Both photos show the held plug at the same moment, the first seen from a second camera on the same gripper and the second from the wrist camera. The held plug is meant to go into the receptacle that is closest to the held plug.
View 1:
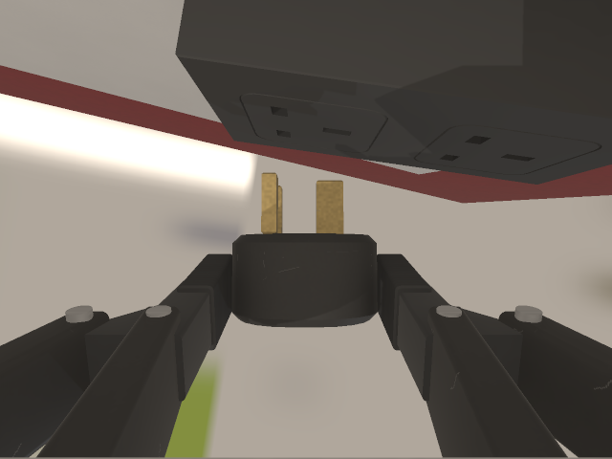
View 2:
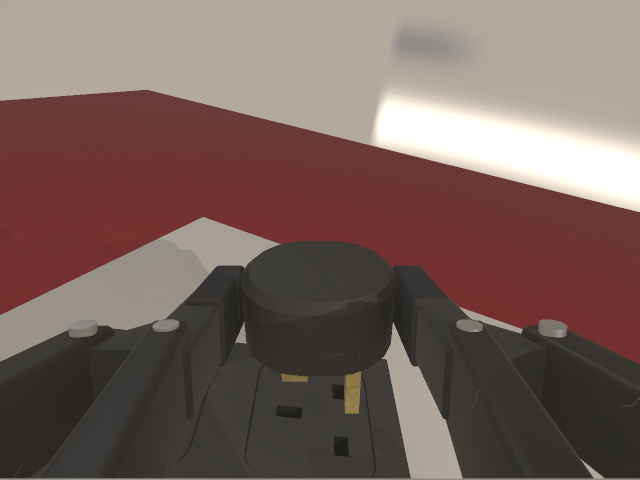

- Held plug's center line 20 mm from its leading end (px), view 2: [318, 327]
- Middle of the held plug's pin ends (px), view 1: [304, 181]
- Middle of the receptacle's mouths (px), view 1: [312, 128]
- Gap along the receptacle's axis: 1.65 cm
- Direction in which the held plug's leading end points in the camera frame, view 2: [0.00, 0.90, 0.44]
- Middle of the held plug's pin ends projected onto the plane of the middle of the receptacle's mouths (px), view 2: [311, 414]
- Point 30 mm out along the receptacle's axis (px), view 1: [298, 225]
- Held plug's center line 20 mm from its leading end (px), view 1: [304, 247]
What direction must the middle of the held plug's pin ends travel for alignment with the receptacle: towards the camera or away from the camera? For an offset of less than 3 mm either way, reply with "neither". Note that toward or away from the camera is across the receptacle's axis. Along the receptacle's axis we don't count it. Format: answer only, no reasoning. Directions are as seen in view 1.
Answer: neither
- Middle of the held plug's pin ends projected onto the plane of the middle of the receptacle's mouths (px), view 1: [312, 128]
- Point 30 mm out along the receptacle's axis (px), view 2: [325, 344]
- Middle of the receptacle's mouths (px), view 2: [311, 414]
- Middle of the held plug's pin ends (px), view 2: [318, 377]
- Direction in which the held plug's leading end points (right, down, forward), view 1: [0.00, -1.00, 0.07]
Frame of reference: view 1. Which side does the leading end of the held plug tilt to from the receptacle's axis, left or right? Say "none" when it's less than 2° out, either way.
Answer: Left
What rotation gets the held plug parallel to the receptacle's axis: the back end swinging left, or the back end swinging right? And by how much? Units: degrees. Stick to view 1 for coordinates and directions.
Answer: 8° left
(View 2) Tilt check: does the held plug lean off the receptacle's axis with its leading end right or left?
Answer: Right
